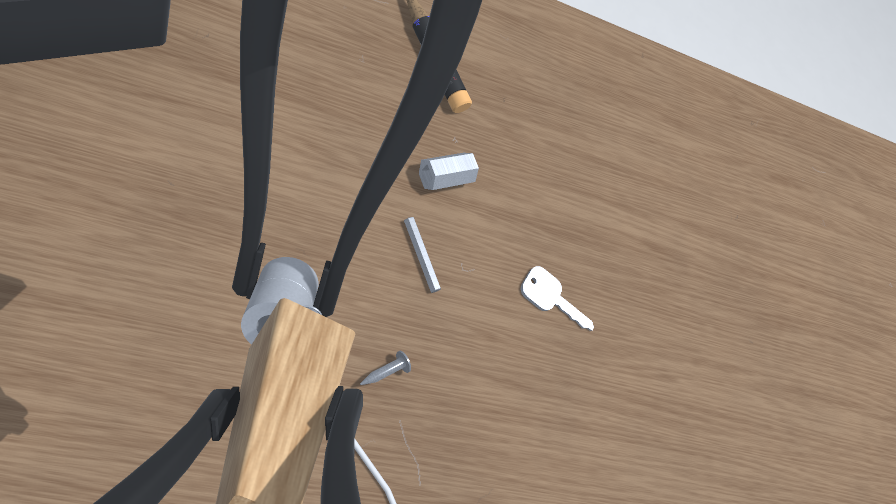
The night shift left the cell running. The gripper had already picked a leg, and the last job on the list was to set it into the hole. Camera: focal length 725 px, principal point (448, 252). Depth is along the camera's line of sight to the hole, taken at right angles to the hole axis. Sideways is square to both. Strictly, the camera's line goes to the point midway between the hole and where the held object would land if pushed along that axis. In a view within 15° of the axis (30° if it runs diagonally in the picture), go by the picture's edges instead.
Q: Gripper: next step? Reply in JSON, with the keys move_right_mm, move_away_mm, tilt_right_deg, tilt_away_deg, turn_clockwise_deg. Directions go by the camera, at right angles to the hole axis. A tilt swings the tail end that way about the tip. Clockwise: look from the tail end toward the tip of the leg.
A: {"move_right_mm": -8.2, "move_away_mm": 9.1, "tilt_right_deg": -1, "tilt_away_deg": -1, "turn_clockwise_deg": 0}
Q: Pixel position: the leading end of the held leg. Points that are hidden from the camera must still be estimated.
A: (308, 316)
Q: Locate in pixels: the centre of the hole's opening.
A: (273, 328)
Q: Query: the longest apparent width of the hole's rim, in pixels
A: 34 px
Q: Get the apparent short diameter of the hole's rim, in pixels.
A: 26 px
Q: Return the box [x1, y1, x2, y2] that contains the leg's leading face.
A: [294, 305, 322, 327]
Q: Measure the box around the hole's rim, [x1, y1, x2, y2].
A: [256, 314, 290, 341]
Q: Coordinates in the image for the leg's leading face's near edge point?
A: (312, 305)
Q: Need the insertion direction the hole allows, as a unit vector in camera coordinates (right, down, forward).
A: [0.00, -0.51, 0.86]
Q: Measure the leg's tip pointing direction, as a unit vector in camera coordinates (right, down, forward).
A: [0.00, -0.53, 0.85]
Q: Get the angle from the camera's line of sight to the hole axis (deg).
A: 39 degrees
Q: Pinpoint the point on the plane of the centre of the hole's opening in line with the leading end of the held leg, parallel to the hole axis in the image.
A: (309, 311)
